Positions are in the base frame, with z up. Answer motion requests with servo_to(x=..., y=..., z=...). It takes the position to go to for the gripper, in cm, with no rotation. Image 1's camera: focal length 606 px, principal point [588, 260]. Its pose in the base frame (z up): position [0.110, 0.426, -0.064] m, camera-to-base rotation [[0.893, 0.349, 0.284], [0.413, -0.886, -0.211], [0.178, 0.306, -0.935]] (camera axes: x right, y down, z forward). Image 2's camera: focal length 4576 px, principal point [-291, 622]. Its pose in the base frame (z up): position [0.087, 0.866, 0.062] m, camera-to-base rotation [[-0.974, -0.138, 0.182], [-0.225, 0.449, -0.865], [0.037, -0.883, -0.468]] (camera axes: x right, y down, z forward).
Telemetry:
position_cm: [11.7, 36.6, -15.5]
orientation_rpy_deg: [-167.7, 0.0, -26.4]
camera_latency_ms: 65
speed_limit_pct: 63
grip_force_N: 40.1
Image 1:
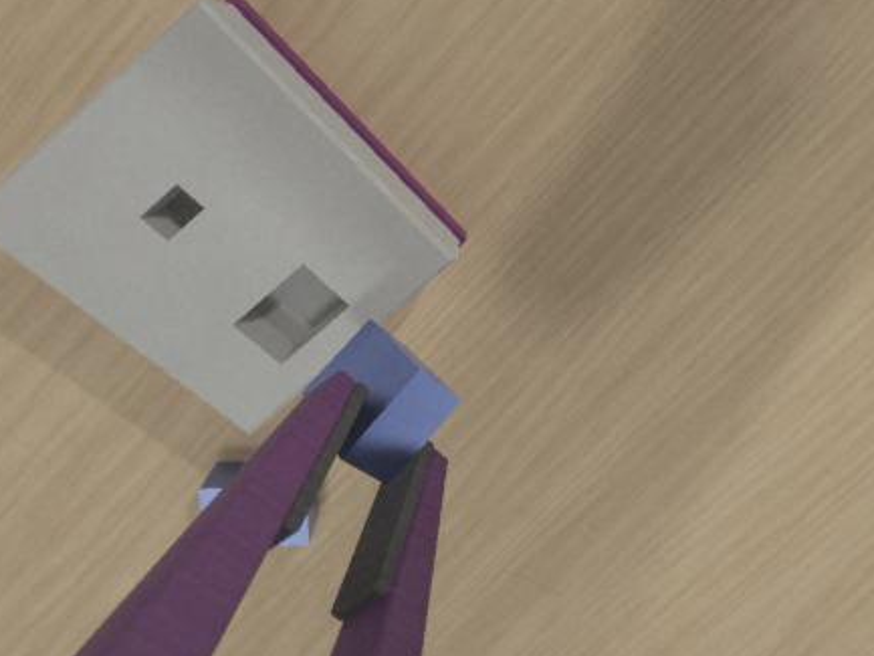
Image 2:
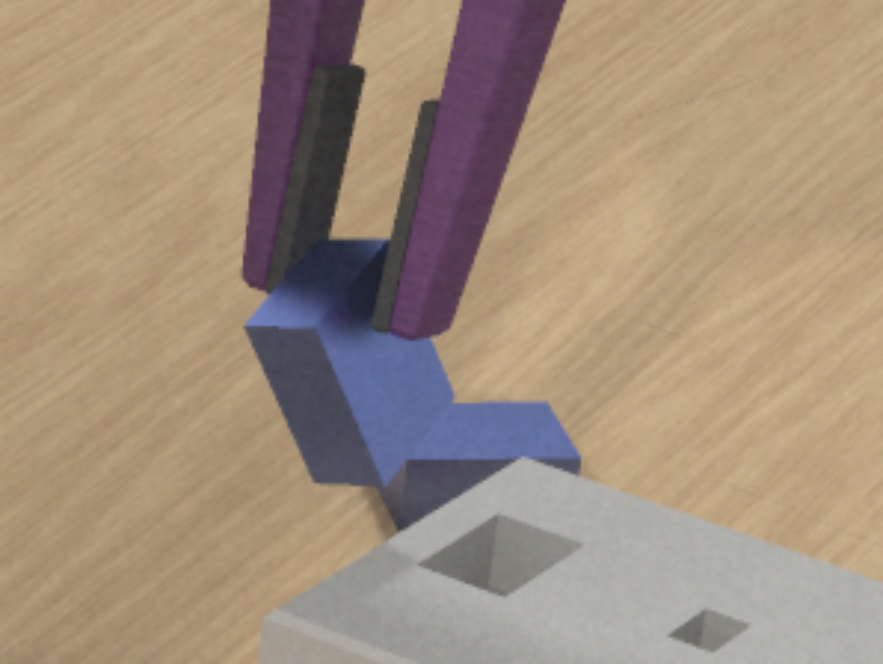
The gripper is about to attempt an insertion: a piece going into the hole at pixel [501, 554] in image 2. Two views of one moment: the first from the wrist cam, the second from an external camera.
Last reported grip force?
40.1 N
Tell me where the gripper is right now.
[11.7, 36.6, -15.5]
